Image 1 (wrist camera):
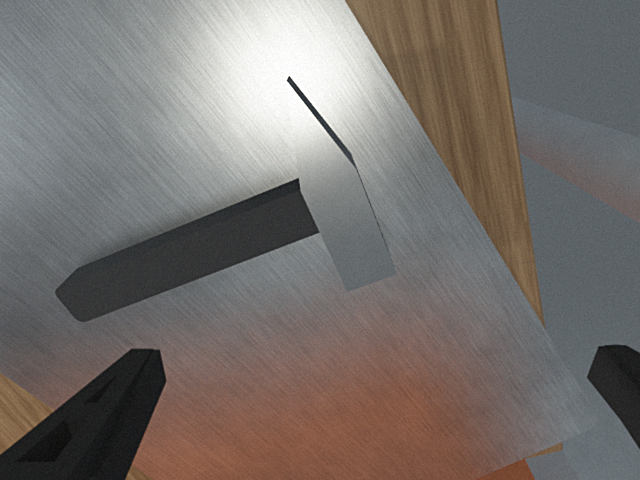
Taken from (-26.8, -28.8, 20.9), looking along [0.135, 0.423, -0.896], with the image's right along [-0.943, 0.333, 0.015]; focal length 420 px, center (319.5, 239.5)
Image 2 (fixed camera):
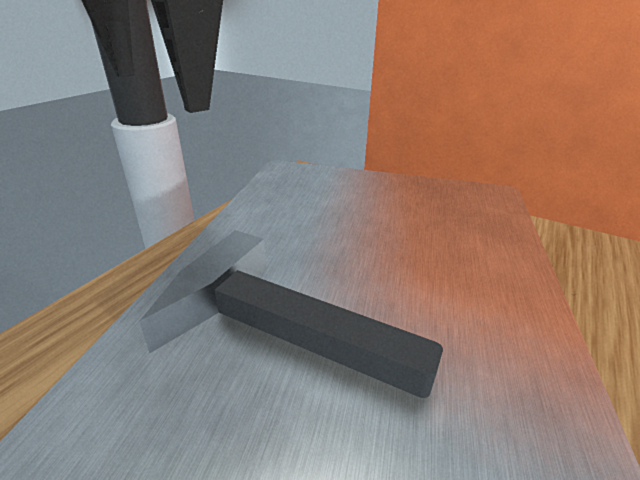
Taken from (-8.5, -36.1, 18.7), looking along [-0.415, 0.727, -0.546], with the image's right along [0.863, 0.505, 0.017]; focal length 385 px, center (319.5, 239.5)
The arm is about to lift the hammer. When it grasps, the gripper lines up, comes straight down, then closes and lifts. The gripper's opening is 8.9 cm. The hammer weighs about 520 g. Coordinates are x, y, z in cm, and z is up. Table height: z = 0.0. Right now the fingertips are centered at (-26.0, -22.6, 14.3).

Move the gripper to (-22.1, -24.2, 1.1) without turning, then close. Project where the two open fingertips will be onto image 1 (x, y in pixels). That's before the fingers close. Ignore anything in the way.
(161, 168) and (344, 168)

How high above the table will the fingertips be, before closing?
1.1 cm

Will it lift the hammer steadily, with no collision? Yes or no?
No

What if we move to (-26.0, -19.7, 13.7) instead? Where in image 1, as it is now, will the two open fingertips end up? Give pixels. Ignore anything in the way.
(228, 432) and (585, 428)

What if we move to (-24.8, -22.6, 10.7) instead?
(164, 287) and (474, 285)
